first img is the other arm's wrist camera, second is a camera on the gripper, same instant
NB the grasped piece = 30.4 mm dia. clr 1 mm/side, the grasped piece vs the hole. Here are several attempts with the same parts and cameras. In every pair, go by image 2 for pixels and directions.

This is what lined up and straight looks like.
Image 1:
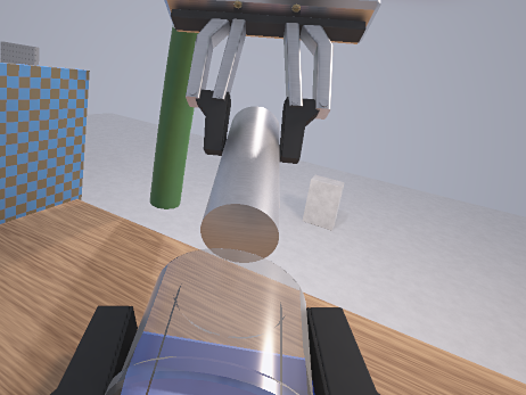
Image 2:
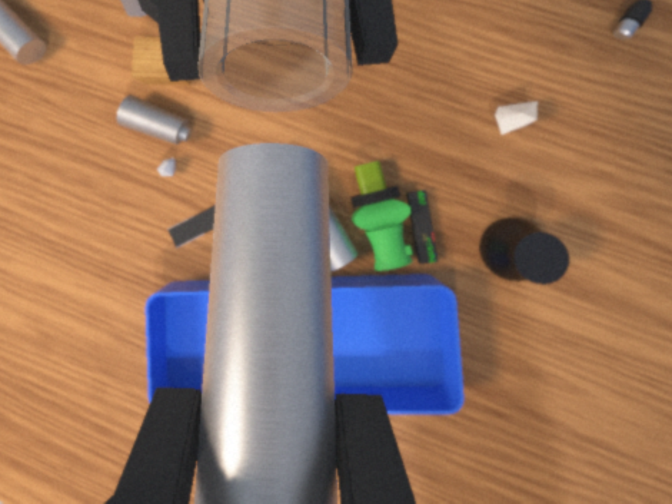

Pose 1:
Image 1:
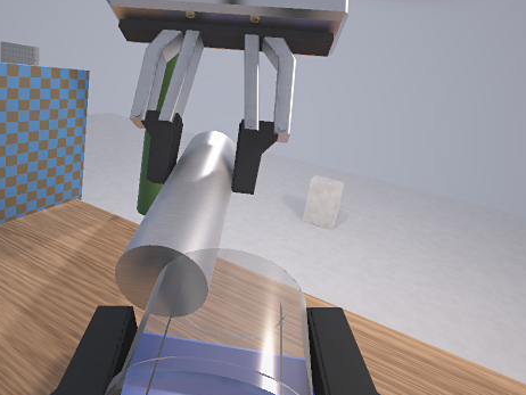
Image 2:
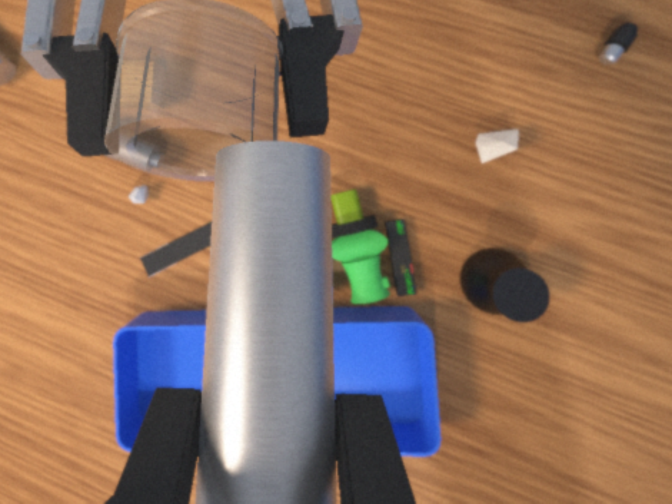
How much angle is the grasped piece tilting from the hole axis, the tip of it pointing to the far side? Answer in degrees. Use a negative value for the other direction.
-5.0
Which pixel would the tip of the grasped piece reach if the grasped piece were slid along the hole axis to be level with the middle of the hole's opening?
(273, 153)
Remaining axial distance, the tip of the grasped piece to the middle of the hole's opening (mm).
1 mm

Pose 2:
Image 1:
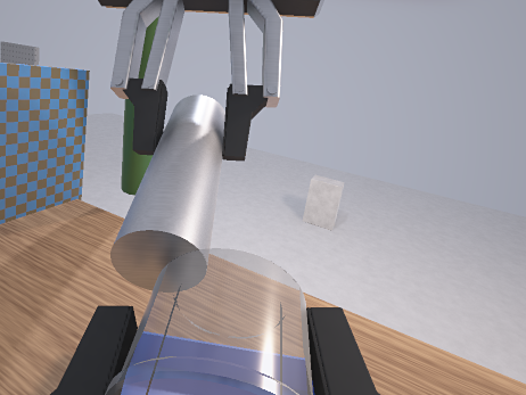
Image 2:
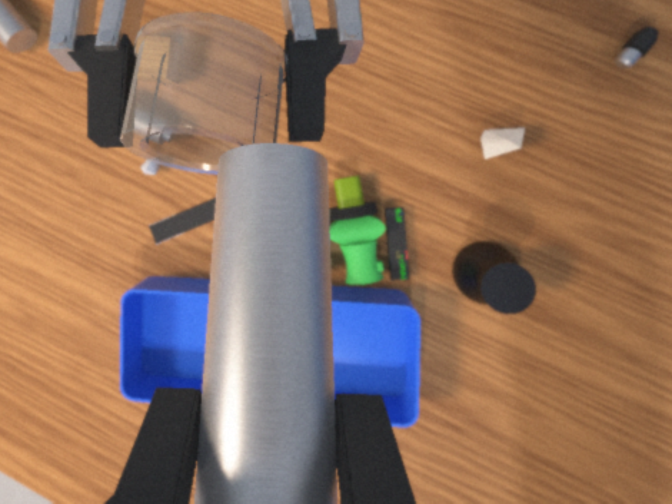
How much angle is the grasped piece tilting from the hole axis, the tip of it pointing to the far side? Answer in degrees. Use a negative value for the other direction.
4.6
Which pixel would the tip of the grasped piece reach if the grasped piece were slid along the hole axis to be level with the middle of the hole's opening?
(274, 152)
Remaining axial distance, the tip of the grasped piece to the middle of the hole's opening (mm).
4 mm

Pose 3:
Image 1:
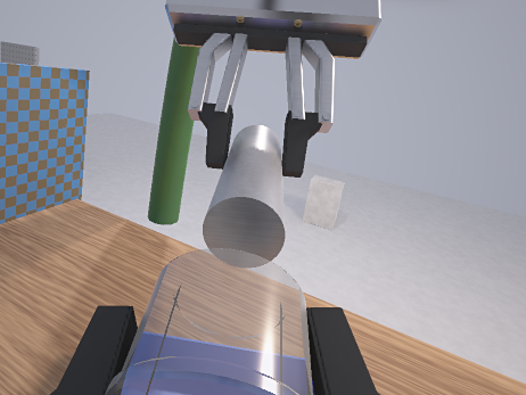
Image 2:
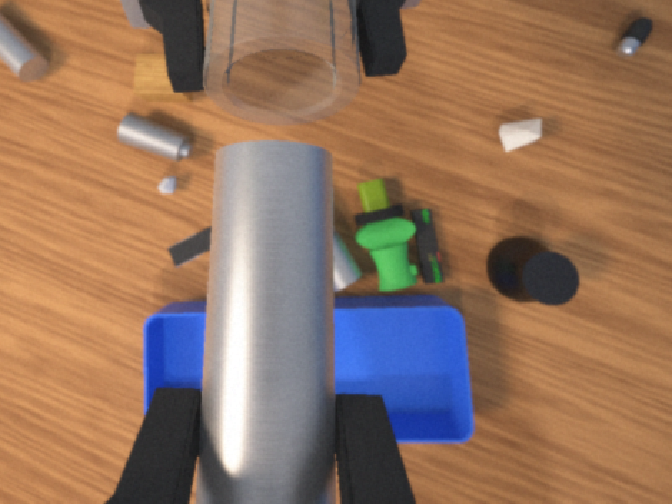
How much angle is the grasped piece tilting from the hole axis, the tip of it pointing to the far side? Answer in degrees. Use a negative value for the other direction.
-9.8
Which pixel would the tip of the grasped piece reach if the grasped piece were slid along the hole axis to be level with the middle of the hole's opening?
(275, 78)
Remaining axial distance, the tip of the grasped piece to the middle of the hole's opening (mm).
24 mm

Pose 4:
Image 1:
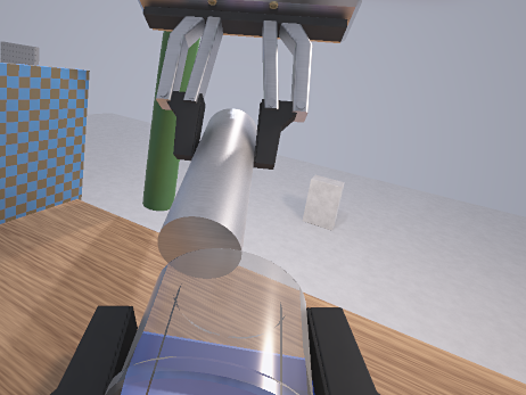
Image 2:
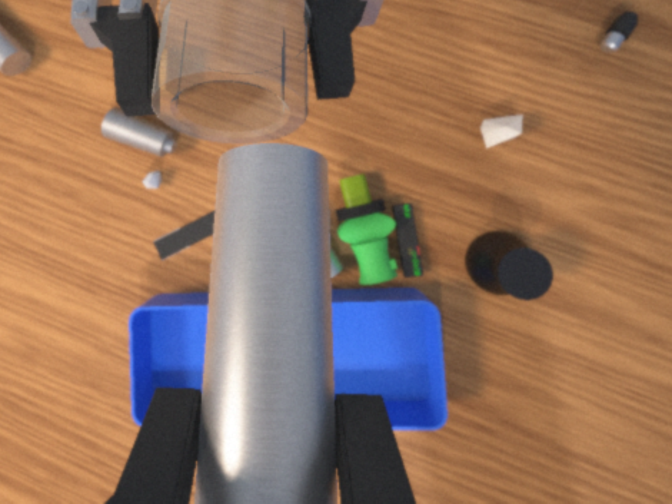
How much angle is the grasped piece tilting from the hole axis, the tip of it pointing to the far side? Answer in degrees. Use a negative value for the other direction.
0.0
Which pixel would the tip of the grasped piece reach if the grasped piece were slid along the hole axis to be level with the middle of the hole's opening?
(274, 110)
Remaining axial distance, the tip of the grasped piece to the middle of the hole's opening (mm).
17 mm

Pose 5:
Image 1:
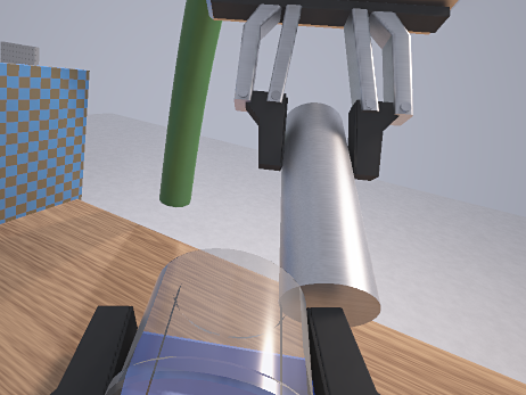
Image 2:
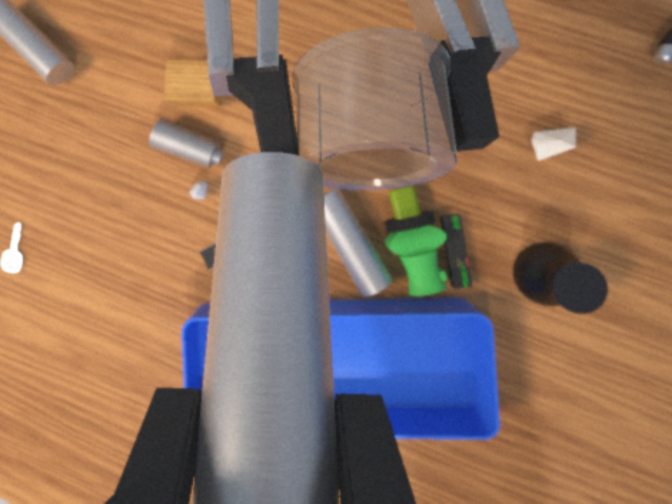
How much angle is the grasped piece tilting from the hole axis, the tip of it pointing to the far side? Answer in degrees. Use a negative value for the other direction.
11.4
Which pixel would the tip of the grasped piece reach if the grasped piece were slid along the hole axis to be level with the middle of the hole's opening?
(272, 168)
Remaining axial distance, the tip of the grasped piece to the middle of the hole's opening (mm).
3 mm
